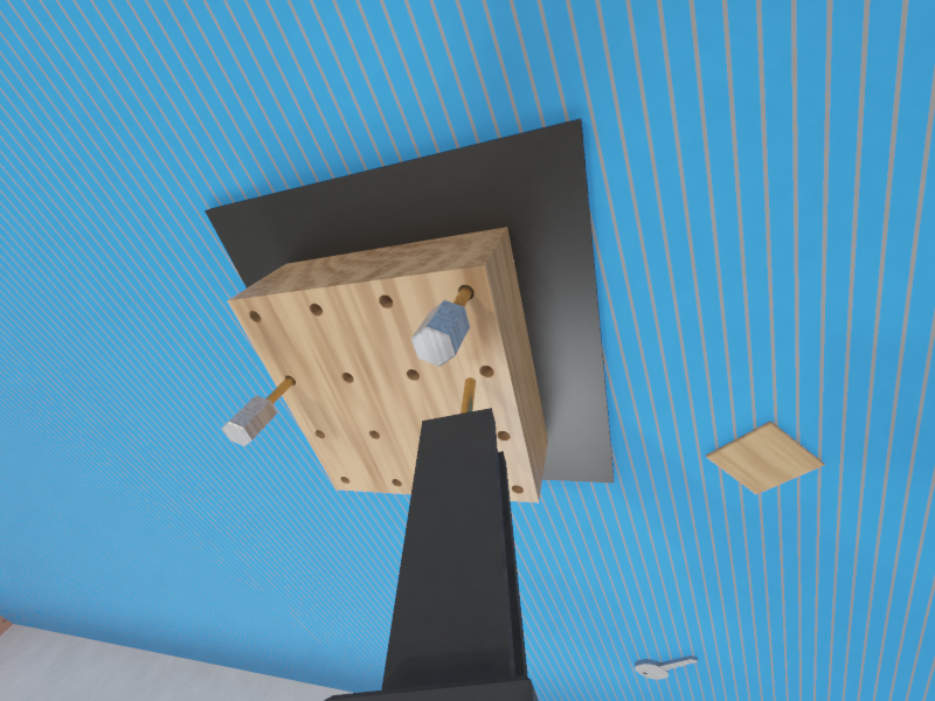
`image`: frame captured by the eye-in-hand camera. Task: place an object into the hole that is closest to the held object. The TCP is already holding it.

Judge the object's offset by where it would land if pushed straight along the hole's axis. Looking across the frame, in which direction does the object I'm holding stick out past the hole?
To the left.

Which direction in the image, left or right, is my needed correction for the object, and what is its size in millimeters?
Right, 4 mm

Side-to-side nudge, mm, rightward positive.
4 mm

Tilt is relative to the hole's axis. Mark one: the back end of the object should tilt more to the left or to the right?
left

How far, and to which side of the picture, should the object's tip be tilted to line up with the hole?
10° to the right

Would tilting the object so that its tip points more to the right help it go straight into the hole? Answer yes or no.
yes

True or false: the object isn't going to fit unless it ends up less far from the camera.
True
